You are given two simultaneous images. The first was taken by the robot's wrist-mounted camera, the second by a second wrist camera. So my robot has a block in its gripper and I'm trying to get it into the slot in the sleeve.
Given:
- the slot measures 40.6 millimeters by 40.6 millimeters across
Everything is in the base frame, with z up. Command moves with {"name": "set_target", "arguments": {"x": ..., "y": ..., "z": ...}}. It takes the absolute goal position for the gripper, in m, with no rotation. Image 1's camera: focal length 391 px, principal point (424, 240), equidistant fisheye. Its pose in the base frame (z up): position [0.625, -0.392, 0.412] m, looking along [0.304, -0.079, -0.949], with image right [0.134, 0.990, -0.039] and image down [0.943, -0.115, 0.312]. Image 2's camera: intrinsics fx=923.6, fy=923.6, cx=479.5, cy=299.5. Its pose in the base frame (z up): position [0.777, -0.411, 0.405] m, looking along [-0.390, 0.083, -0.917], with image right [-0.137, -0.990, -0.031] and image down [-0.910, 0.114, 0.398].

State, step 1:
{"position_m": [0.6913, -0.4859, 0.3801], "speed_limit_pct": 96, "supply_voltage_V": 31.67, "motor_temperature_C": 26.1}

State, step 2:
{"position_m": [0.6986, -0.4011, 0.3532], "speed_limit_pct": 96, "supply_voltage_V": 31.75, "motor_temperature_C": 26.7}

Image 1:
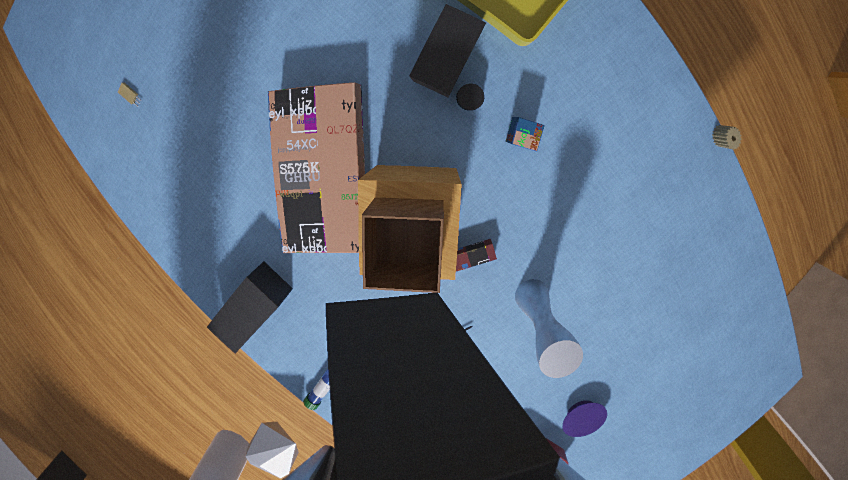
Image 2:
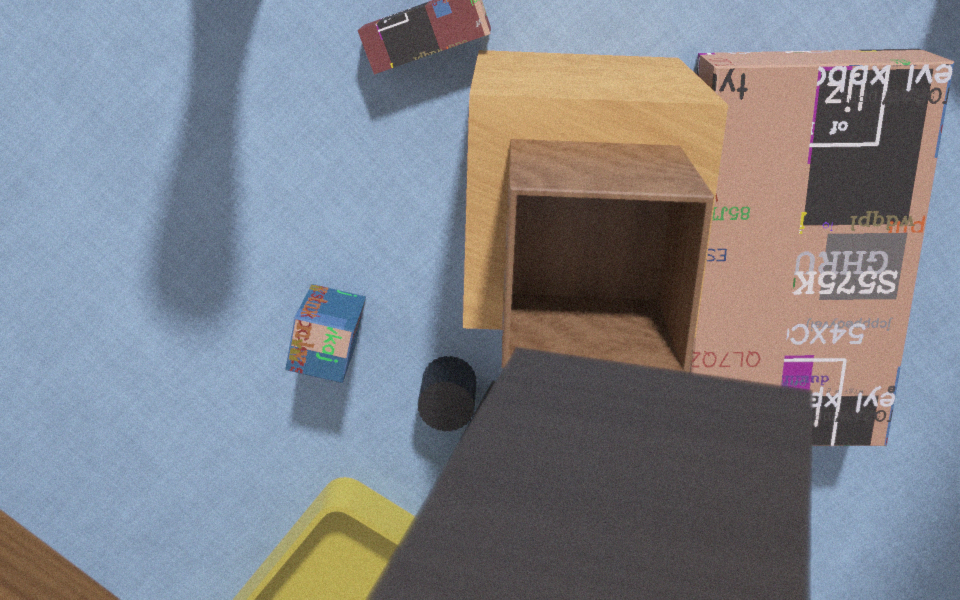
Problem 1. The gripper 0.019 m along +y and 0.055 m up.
{"name": "set_target", "arguments": {"x": 0.6986, "y": -0.3821, "z": 0.4082}}

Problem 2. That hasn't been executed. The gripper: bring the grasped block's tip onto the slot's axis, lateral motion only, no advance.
{"name": "set_target", "arguments": {"x": 0.6944, "y": -0.4019, "z": 0.3532}}

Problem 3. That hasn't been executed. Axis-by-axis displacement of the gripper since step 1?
[0.0073, 0.0848, -0.0269]
